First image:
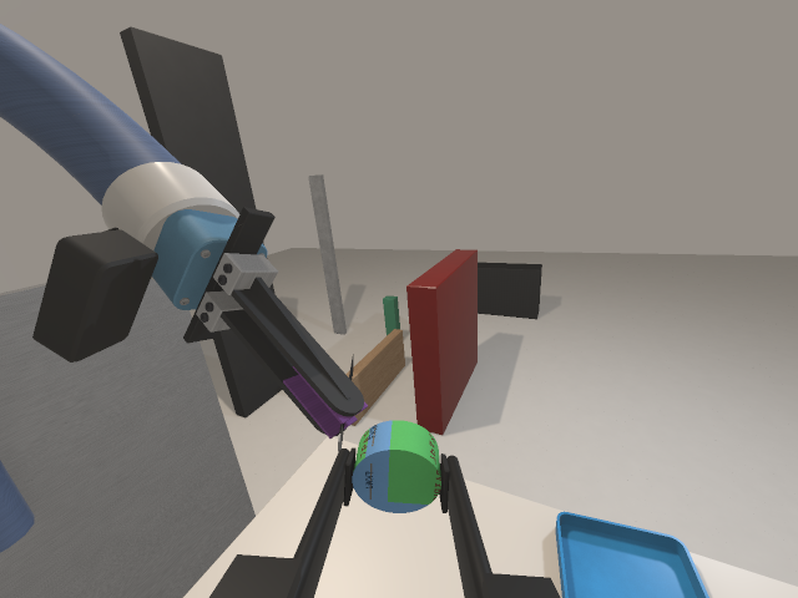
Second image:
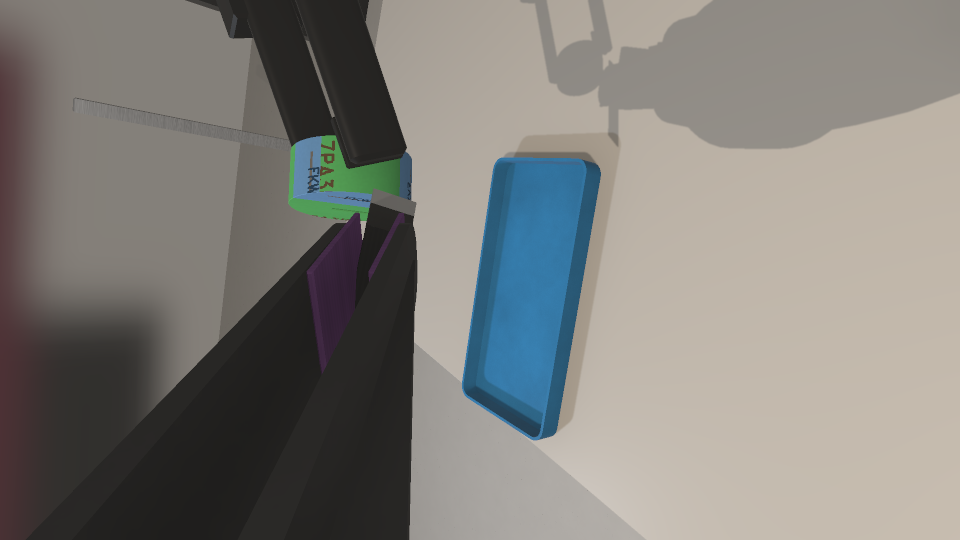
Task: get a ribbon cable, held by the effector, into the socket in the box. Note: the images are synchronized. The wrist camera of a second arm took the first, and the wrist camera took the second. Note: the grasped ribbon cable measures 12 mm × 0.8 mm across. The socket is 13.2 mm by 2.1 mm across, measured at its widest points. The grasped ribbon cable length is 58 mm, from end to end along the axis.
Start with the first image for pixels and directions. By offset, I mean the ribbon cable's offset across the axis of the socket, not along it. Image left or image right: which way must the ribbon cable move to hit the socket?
Image right
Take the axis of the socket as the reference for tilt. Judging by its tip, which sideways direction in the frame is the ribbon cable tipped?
Right
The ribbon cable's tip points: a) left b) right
b
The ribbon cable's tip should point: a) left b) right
a
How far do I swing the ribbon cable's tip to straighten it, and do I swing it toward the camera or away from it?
11°, toward the camera
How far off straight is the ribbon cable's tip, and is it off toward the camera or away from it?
11°, away from the camera
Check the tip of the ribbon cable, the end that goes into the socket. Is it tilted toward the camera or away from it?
Away from it
